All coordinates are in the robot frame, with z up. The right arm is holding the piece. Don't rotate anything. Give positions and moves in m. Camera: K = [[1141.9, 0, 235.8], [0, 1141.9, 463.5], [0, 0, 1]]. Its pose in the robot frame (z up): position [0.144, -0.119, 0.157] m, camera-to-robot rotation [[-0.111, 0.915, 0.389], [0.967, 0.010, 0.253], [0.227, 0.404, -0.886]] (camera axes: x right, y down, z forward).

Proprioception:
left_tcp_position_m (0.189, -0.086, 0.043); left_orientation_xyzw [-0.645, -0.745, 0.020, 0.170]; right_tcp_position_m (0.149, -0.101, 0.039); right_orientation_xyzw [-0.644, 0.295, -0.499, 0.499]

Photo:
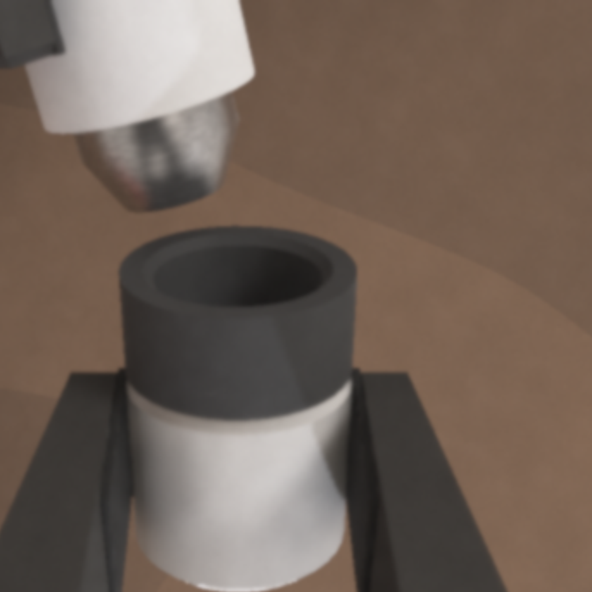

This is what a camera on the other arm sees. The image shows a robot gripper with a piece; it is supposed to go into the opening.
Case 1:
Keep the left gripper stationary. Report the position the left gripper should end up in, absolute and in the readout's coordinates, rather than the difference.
(0.189, -0.086, 0.043)
